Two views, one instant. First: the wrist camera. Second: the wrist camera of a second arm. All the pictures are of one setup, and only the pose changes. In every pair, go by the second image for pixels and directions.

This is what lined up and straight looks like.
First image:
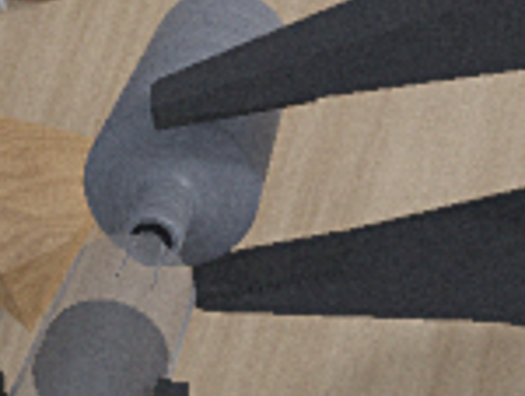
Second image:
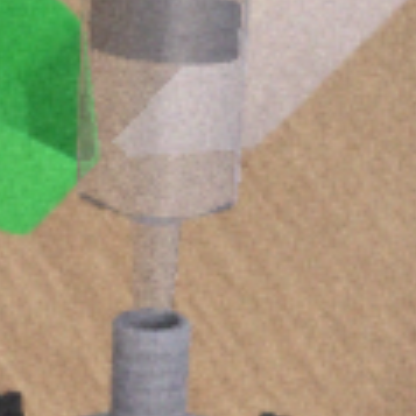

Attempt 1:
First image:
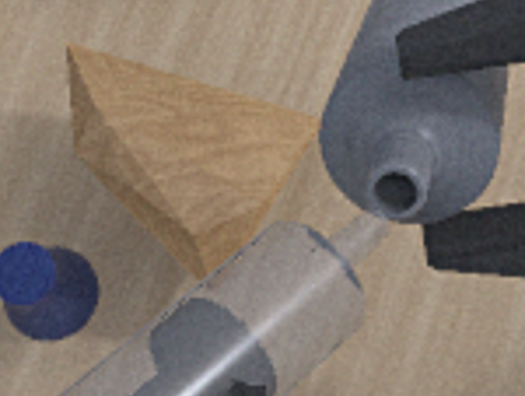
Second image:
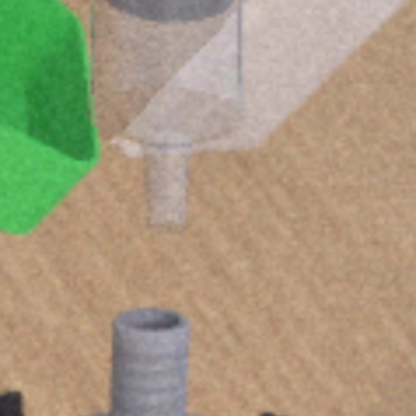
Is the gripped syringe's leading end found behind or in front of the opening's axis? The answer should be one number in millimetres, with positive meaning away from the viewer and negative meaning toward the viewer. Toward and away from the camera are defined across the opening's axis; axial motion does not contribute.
0.9

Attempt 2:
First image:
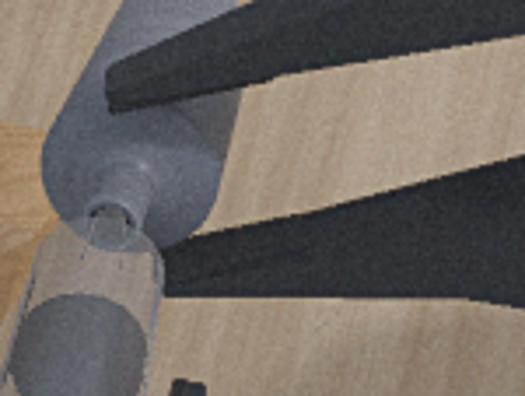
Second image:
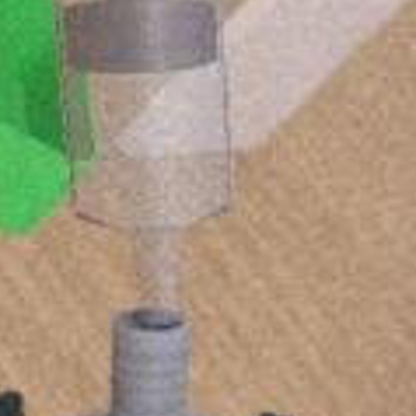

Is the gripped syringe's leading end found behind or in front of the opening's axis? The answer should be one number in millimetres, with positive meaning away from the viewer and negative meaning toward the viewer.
-1.0

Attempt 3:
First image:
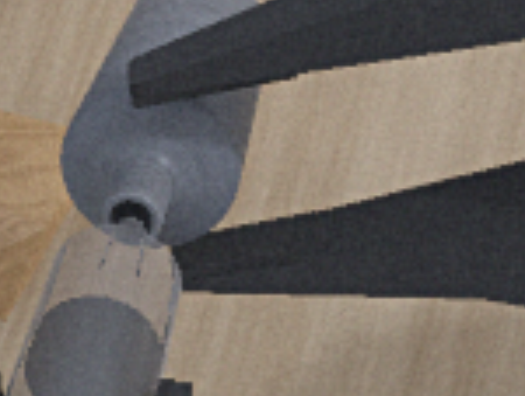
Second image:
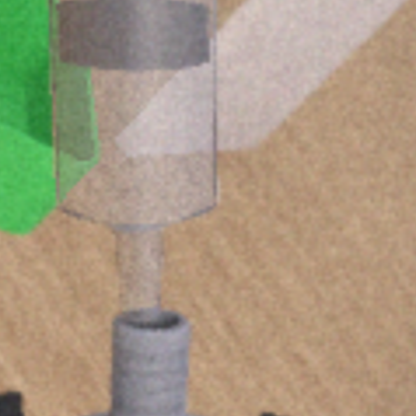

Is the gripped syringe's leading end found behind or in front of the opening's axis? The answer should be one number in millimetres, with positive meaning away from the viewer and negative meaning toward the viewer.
0.7
